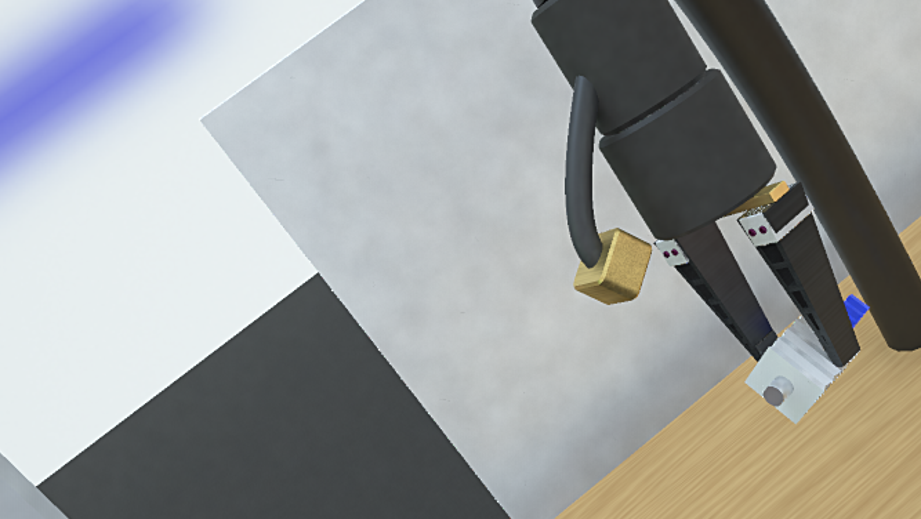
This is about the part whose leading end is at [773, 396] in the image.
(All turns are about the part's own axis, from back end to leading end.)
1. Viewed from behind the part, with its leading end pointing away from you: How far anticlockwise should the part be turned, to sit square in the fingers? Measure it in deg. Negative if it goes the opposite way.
31
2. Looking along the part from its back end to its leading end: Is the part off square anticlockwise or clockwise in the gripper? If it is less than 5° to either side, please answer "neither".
clockwise
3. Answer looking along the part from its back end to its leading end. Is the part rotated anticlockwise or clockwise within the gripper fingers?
clockwise
